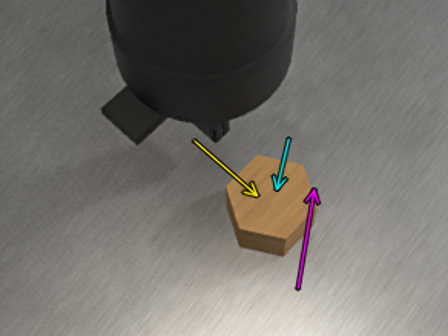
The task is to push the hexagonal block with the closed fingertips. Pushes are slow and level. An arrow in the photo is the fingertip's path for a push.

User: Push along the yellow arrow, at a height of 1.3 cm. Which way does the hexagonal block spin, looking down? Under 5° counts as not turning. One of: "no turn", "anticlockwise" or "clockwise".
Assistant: no turn
